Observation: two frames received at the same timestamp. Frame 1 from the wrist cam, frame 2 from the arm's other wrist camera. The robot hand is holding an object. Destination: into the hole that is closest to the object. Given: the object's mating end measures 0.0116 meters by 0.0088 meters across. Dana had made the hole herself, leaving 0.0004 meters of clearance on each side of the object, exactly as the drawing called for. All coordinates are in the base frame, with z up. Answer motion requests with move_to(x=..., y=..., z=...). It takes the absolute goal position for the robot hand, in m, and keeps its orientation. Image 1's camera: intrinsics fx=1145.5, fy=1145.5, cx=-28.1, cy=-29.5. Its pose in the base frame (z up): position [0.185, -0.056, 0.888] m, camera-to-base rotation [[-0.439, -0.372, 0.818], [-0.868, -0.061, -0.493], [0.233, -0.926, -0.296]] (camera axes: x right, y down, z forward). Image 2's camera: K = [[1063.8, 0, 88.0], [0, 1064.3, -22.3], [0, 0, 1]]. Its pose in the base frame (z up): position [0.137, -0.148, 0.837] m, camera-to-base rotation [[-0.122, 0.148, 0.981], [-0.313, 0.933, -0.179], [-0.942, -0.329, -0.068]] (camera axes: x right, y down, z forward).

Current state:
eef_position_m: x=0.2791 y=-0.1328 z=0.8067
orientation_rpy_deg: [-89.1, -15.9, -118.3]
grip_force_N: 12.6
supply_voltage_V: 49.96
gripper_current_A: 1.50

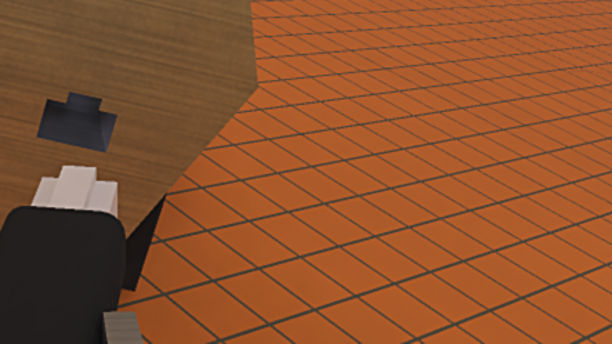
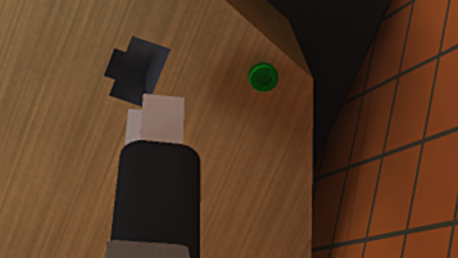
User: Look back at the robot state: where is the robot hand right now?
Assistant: x=0.2791 y=-0.1328 z=0.8067
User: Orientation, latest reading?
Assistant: [-89.1, -15.9, -118.3]
